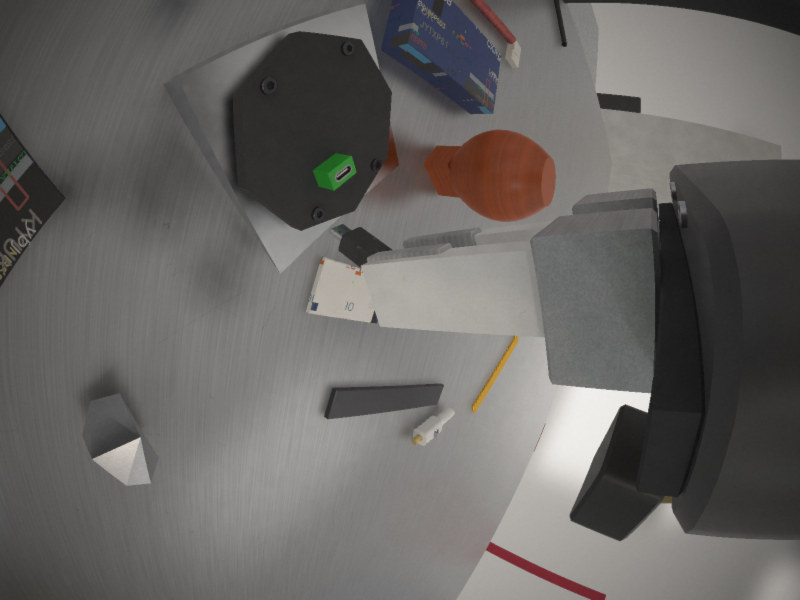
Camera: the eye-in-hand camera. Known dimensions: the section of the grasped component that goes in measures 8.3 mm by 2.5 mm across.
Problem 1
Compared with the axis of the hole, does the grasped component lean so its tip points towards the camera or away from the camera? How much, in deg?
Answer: towards, 11°
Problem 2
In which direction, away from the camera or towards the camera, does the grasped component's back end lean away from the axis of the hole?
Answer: away
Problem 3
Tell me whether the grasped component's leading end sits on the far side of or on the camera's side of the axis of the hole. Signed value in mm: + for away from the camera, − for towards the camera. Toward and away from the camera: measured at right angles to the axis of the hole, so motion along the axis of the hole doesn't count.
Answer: -3
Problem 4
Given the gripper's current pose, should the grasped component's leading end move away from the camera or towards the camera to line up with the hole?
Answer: away
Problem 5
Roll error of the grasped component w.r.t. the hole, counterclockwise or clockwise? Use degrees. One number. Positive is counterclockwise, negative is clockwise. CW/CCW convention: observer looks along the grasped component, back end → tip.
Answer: -23
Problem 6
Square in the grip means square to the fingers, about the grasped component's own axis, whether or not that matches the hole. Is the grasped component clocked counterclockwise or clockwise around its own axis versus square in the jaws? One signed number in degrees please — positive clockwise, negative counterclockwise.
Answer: 2
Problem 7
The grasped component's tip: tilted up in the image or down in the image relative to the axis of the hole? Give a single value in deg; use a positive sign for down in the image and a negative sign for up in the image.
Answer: -16
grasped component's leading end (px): (336, 228)
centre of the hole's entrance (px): (343, 173)
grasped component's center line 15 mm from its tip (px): (364, 249)
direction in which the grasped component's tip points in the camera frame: [-0.77, -0.60, 0.22]
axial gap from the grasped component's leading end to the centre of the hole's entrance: 8 mm
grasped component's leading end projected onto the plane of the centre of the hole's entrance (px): (322, 223)
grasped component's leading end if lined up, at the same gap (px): (357, 176)
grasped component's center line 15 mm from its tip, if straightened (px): (365, 239)
